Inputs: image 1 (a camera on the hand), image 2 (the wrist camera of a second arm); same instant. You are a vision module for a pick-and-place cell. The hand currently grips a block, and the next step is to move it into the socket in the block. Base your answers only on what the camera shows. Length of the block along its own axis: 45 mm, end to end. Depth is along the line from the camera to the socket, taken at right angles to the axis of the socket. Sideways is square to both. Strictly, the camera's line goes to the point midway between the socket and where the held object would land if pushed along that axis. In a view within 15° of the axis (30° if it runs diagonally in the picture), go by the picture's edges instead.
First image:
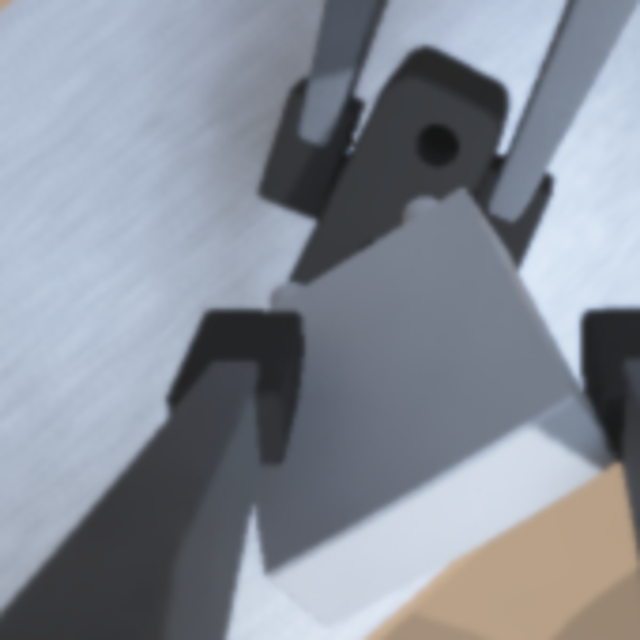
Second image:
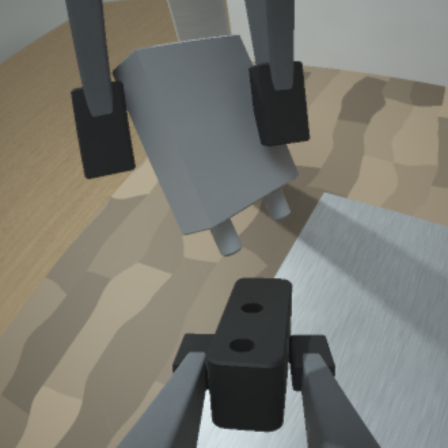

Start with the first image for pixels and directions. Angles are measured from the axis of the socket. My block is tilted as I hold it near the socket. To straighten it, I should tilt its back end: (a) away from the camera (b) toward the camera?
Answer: b

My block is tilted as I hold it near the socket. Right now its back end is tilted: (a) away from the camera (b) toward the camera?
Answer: a

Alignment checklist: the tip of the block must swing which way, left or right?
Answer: right

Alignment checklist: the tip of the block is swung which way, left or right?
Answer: left

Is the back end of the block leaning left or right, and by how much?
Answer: Right, 23°

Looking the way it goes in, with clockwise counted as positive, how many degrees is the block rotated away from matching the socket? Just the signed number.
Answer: +33

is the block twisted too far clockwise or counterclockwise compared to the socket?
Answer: clockwise

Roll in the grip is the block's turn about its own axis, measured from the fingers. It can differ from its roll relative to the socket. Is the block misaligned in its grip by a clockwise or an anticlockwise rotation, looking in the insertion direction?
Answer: Anticlockwise

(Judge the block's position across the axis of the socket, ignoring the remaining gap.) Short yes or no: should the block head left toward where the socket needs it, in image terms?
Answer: No

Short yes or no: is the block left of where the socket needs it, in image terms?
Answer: Yes

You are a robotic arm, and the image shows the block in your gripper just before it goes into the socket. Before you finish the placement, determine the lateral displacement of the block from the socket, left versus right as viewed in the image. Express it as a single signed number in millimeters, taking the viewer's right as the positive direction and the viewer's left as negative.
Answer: -3.0 mm
